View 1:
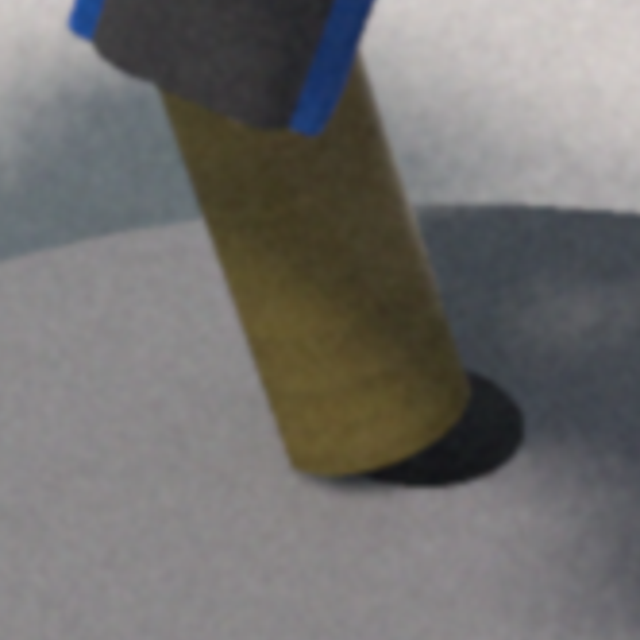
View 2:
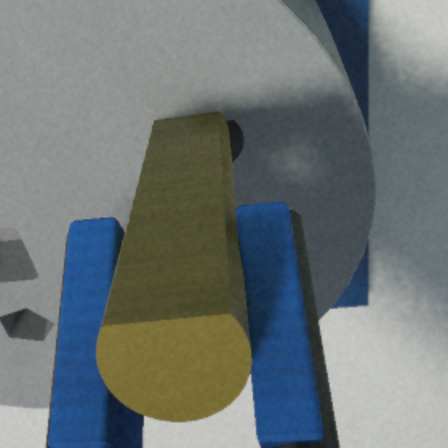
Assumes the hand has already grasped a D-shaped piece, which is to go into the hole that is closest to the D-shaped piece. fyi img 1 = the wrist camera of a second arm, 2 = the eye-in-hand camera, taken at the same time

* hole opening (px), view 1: (418, 423)
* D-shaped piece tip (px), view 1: (369, 415)
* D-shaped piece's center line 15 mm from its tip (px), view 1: (312, 245)
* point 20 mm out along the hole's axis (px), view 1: (431, 202)
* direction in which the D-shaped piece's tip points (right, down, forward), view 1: [0.31, 0.80, 0.52]
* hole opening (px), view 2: (204, 141)
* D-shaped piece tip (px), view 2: (189, 136)
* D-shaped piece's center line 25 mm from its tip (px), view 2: (185, 192)
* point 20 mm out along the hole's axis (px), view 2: (207, 215)
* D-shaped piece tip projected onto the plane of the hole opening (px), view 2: (189, 131)
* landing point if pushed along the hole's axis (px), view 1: (368, 434)
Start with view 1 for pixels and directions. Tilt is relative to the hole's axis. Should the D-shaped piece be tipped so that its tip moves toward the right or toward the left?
Its tip should move toward the left.
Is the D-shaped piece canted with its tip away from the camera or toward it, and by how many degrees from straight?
Tip toward the camera, 5.8°
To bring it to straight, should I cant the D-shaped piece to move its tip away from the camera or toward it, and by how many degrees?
Tip away from the camera, 5.8°
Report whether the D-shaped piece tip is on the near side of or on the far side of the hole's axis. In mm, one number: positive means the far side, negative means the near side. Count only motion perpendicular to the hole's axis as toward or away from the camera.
-1.7
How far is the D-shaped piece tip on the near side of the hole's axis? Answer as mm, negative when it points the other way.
1.7
